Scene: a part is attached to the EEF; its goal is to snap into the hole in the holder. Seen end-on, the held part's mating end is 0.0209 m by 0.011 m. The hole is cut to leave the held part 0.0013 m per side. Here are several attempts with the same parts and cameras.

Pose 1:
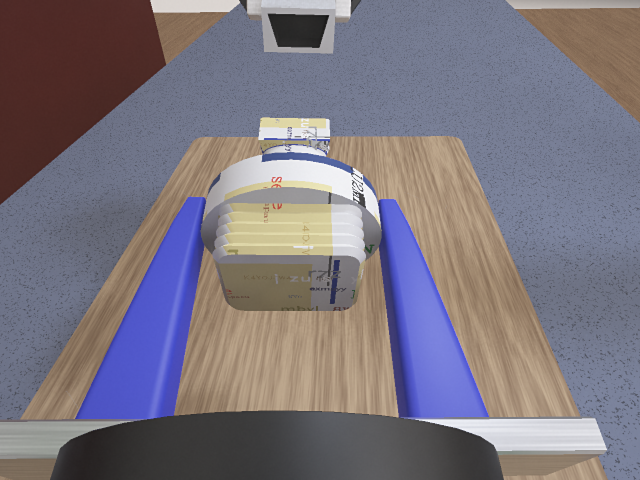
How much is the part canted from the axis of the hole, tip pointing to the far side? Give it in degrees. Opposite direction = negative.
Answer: 0
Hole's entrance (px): [298, 31]
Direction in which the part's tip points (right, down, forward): [-0.01, -0.80, 0.60]

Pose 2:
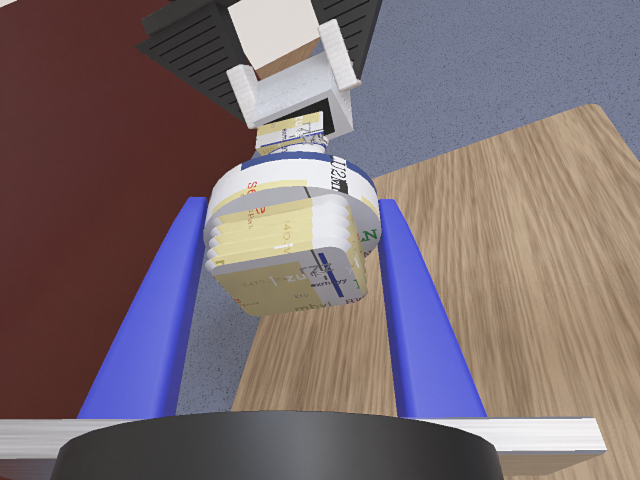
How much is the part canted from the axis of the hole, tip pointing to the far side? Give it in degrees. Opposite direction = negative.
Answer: 0
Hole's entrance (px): [303, 126]
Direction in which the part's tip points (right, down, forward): [-0.01, -0.80, 0.60]
